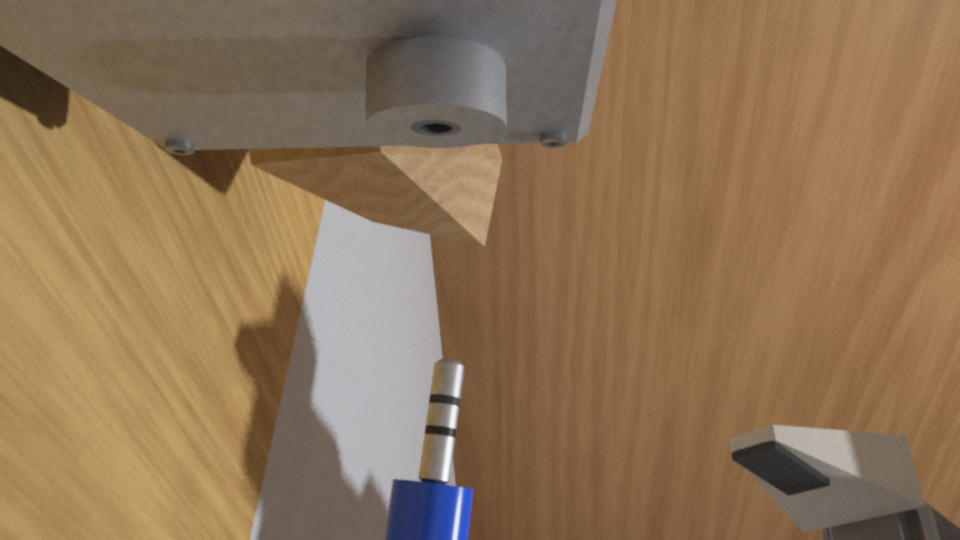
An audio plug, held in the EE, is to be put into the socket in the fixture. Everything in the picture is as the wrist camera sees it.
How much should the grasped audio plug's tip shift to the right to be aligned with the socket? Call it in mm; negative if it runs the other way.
-1.8
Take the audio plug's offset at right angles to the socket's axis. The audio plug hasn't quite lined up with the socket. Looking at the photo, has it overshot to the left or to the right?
It has overshot to the right.
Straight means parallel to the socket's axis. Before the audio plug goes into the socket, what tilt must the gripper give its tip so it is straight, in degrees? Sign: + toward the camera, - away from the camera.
+9°
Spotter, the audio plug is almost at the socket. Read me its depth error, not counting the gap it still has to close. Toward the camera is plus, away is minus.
-4.3 mm
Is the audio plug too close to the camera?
No.
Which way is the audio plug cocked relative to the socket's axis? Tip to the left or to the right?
Right
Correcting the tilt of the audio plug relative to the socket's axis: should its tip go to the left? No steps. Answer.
Yes
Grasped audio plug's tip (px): [450, 361]
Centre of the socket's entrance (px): [436, 127]
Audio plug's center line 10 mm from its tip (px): [438, 448]
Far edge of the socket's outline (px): [436, 132]
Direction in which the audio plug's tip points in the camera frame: [0.12, -0.94, 0.31]
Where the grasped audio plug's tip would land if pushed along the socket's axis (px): [451, 139]
